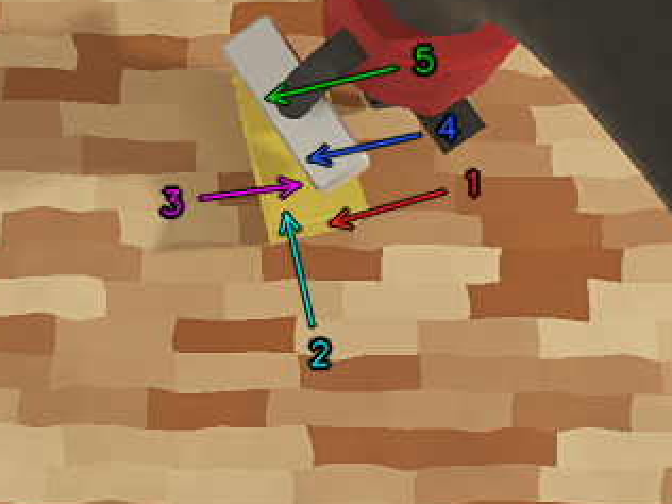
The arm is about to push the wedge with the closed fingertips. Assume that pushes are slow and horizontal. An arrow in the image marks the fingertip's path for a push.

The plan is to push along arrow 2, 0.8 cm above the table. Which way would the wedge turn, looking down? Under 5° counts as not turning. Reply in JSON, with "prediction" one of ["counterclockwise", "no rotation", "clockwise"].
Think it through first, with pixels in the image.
The push goes from [312, 325] to [286, 214].
In the image, it goes mostly up.
The center of mass is at [301, 169].
The push's line passes left of the center of mass.
Pushing up, left of the center of mass, turns it clockwise.
Answer: {"prediction": "clockwise"}
